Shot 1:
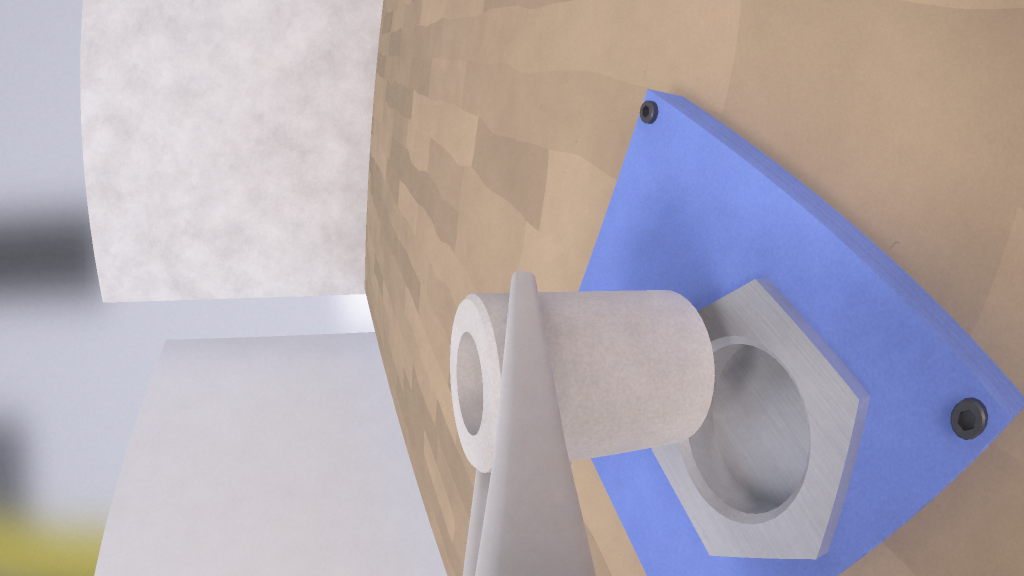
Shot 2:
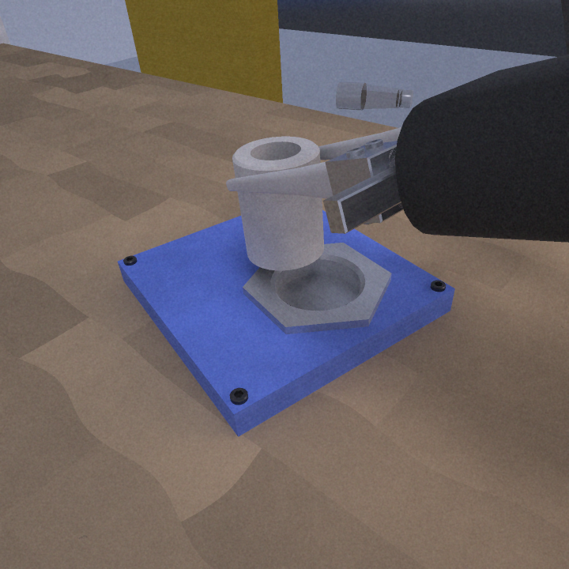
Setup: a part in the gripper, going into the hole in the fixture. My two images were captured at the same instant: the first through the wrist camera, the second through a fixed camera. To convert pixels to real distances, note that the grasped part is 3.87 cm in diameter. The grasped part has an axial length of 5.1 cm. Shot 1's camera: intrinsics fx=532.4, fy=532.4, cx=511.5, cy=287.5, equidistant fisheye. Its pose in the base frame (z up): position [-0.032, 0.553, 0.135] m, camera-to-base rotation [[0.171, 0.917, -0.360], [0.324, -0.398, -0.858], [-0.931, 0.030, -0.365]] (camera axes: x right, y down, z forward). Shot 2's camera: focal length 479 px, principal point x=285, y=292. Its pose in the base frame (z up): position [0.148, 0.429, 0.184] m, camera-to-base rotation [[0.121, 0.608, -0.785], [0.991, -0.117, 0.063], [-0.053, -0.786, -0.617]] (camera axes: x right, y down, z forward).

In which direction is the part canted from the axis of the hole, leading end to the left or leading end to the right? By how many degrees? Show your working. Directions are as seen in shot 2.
Leading end at x=285, y=248
50 mm back along its center line: x=275, y=151
If it were straight, that would be at x=279, y=152
The difference has a component of 3.7 px to the left
At about 2.28 px/mm, that's 3.7 / 2.28 = 1.6 mm
Its rear end leans asin(1.6 / 50) = 2° that way, so its leading end points to the right
Answer: right, 2°
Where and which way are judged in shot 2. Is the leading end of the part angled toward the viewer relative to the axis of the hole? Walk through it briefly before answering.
If it were straight, the part would be seen about 57° from end-on
It's seen about 59° from end-on
Its rear end leans 59 - 57 = 2° away from the viewer, so its leading end points toward the viewer
Answer: yes
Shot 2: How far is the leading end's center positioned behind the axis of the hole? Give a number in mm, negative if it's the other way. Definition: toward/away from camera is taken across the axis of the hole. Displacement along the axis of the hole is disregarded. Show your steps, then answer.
Shot 2: leading end at x=285, y=248, hole at x=317, y=280
Shot 1: leading end at x=665, y=366, hole at x=735, y=432
Let g be the gap along the axis, d the offset away from shot 2's camera, and s the offset to the right in shot 2
s ≈ -15.0 mm
In shot 2 it looks 15.9 mm out along the axis: 0.8 g + 0.6 d + 0.02 s = 15.9
In shot 1 it looks -20.3 mm across the axis (down is positive): -0.99 d + 0.11 s = -20.3
Solving: g = 6.1 mm, d = 18.8 mm
Answer: 18.8
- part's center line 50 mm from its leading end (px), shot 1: x=471, y=383
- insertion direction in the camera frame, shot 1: [0.93, -0.03, 0.36]
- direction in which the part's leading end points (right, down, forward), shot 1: [0.94, -0.01, 0.33]
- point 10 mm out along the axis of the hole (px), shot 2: x=317, y=262
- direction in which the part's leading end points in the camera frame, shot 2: [0.09, 0.80, 0.59]
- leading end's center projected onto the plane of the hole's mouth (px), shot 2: x=286, y=259
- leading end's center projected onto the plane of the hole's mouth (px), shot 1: x=684, y=364
